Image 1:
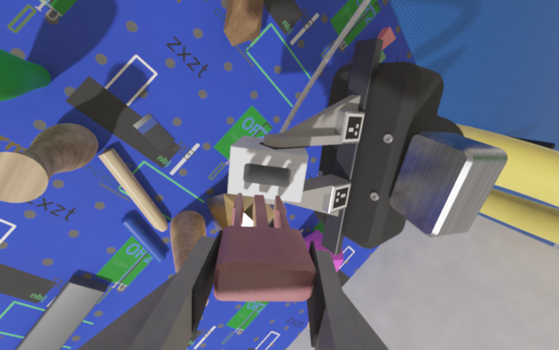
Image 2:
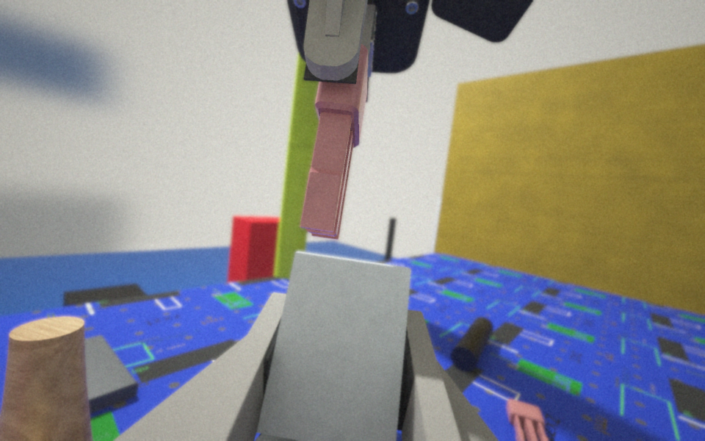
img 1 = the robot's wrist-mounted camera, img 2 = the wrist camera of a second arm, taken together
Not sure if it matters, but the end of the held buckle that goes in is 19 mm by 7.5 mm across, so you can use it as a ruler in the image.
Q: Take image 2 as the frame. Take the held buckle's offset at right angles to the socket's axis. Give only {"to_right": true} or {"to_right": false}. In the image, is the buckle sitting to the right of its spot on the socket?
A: {"to_right": false}
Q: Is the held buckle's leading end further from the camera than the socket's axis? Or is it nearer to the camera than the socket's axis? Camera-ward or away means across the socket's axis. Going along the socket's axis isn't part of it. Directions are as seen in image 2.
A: further
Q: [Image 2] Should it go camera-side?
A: Yes.
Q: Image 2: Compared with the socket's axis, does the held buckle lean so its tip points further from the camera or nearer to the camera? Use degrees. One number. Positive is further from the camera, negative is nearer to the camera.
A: 8
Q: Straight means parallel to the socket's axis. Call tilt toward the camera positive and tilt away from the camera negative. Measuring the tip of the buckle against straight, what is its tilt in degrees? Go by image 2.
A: -8°
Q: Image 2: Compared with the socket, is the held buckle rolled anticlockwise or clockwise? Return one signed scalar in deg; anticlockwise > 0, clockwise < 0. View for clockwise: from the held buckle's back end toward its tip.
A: 0
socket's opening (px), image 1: (266, 175)
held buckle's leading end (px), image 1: (258, 202)
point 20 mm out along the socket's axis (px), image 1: (263, 191)
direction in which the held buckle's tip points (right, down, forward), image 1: [-0.12, -0.30, 0.95]
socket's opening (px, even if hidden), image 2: (353, 272)
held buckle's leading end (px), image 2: (321, 234)
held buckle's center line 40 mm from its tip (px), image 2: (345, 89)
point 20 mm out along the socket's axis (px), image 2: (365, 193)
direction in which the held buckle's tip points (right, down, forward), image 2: [-0.15, 0.97, -0.17]
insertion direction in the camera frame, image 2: [-0.15, 0.94, -0.31]
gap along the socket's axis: 8.4 mm
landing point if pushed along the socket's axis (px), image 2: (314, 267)
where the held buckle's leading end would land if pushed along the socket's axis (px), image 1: (260, 195)
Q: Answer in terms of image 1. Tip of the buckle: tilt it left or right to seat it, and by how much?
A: Right by 8°
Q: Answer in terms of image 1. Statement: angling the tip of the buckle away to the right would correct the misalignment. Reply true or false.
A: true
